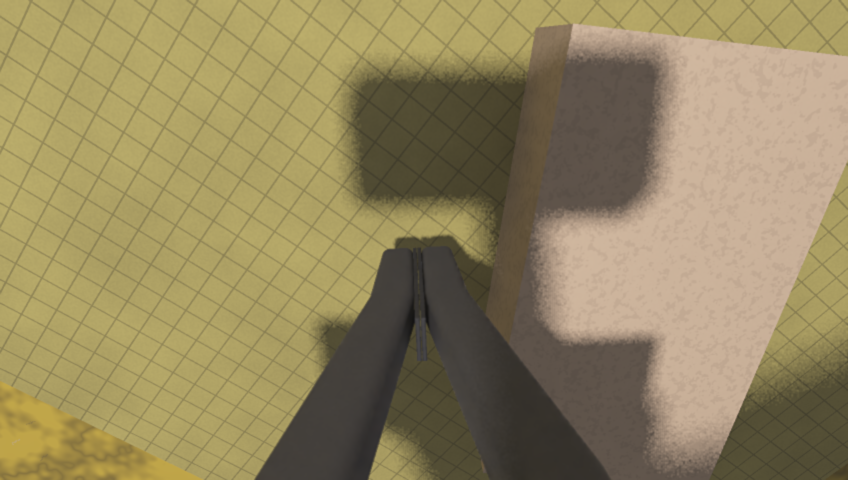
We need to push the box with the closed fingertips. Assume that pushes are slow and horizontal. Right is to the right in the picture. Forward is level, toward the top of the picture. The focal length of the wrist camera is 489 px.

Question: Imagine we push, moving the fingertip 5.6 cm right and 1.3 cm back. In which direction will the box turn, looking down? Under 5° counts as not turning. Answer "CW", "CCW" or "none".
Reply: CCW

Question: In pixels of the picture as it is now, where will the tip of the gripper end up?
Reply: (599, 301)

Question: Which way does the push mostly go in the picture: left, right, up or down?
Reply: right

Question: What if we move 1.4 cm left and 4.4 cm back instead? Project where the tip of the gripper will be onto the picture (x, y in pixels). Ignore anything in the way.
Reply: (374, 386)

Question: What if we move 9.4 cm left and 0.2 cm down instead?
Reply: (95, 266)

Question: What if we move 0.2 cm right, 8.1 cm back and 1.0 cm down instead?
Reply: (422, 448)

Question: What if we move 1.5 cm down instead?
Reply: (416, 246)

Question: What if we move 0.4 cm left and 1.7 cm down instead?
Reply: (403, 242)
